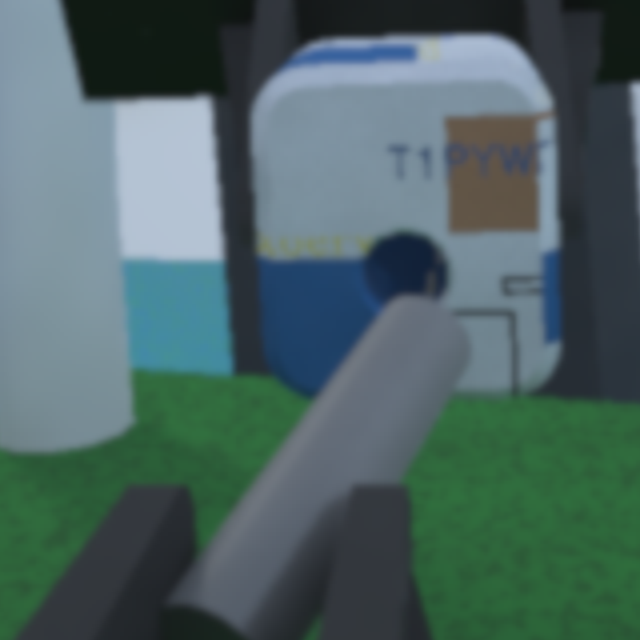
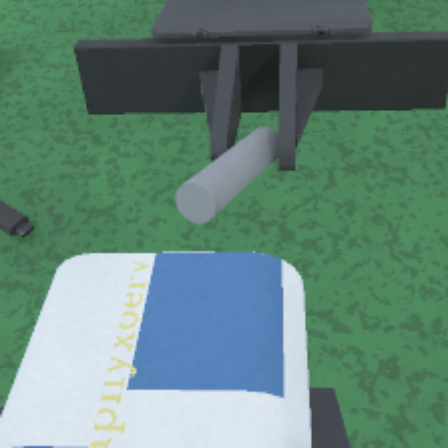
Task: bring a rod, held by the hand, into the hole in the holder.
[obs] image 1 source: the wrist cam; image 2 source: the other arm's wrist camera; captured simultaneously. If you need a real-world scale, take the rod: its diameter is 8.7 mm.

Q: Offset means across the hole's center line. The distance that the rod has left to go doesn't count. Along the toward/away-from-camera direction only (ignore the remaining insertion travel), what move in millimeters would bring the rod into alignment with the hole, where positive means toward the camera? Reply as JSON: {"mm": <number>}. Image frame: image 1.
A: {"mm": -4.0}
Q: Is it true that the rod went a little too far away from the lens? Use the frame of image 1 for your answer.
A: No
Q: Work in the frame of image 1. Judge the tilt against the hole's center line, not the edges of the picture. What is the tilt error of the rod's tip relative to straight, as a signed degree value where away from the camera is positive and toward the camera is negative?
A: -17°
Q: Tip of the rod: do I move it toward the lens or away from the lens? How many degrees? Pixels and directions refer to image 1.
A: Away from the lens, 17°
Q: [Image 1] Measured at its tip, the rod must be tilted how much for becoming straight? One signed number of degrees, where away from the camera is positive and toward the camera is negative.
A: +17°
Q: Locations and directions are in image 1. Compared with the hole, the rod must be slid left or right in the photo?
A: Left
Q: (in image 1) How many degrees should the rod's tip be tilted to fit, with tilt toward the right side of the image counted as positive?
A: -20°
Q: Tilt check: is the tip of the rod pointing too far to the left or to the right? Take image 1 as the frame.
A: right
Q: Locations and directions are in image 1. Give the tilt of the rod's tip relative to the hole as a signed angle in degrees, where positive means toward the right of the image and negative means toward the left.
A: +20°
